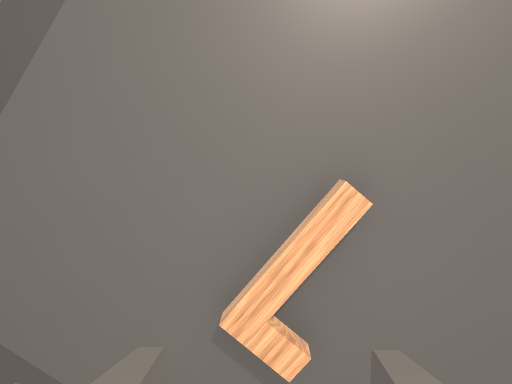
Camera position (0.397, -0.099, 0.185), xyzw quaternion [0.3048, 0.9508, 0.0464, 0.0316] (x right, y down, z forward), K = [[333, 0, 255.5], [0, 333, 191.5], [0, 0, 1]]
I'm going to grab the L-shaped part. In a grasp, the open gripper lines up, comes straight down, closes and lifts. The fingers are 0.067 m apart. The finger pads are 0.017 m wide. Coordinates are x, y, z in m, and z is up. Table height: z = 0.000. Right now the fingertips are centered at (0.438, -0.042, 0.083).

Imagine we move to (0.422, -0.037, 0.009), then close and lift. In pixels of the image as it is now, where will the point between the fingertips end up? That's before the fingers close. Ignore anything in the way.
(295, 275)

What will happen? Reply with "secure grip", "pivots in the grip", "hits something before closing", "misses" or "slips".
secure grip
